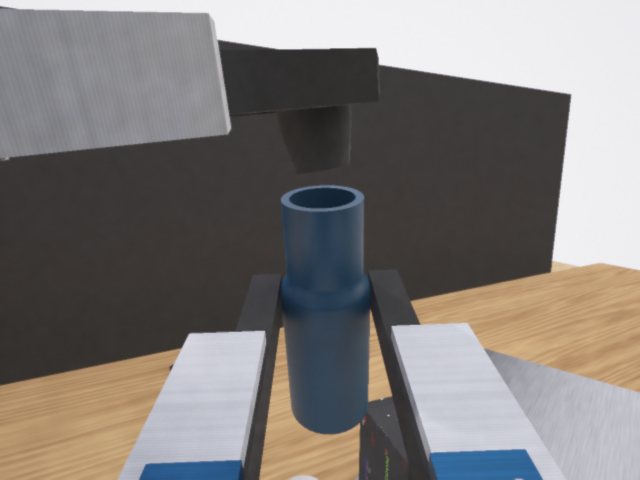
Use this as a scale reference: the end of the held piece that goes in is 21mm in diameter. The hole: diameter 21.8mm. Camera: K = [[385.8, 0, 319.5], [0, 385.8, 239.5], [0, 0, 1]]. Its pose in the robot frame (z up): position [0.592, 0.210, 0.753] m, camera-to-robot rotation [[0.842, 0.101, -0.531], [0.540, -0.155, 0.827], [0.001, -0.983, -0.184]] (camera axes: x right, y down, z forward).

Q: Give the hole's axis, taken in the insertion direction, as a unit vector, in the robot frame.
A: [-0.10, 0.22, -0.97]

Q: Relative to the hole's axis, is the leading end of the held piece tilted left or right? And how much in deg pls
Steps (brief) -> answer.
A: Leading end at [322, 169]
10 mm back along its center line: [317, 134]
If it were straight, that would be at [321, 134]
The difference has a component of 4.4 px left
At about 3.52 px/mm, that's 4.4 / 3.52 = 1.2 mm
Its rear end leans asin(1.2 / 10) = 7° that way, so its leading end points right
So: Right, 7°

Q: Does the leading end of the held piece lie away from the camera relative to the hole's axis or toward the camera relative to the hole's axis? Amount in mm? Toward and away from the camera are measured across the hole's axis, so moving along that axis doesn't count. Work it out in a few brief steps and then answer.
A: Leading end at [322, 169], hole at [322, 197]
Gap along the axis ≈ 11.4 mm
Pushed straight in, it lands at [323, 206]
Its miss has a component of 8.8 px toward the camera
Scale that way ≈ 1.02 px/mm
Offset = 8.8 / 1.02 = 8.6 mm
So: Toward, 8.6 mm

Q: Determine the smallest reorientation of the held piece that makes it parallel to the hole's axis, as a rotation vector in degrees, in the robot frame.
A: [5, 12, 2]

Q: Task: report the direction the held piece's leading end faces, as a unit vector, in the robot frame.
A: [0.11, 0.13, -0.99]

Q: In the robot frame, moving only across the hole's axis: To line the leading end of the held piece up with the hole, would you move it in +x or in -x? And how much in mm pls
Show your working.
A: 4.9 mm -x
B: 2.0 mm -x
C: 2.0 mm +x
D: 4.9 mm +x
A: Move right ≈ -0.4 mm, along [0.84, 0.54, 0.04]
Move away from the camera ≈ 8.7 mm, along [-0.53, 0.82, 0.24]
x: -0.4 × 0.84 + 8.7 × -0.53 = -4.9 mm
So: A

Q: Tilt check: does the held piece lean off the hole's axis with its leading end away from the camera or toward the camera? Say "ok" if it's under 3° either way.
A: Toward
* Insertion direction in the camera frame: [0.04, 0.91, 0.41]
